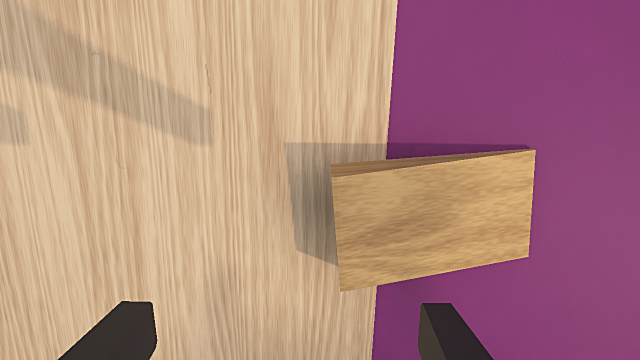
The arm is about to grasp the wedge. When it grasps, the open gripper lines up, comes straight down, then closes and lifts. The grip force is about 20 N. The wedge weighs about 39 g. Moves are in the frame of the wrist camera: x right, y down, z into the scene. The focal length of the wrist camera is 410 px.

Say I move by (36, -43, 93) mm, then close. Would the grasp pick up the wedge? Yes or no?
No

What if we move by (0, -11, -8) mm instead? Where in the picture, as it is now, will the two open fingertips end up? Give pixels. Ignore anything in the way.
(142, 289) and (427, 291)

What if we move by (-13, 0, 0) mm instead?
(108, 322) and (372, 323)

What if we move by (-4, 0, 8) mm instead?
(150, 312) and (397, 314)

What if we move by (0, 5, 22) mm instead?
(181, 314) and (402, 315)

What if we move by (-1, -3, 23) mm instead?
(178, 289) and (398, 291)

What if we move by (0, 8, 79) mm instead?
(223, 279) and (377, 280)

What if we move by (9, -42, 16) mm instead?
(205, 169) and (435, 169)
